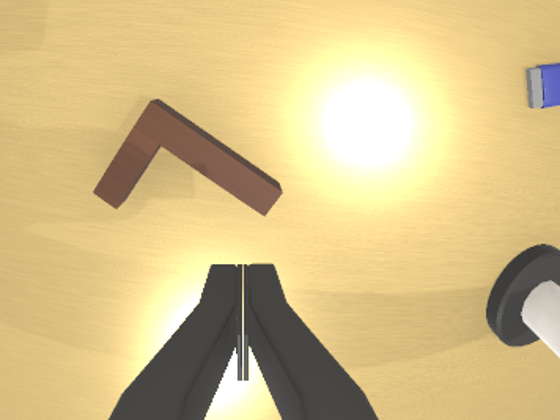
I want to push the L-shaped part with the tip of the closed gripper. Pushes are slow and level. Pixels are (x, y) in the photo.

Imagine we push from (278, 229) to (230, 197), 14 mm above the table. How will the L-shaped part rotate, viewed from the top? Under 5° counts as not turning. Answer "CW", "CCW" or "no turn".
no turn
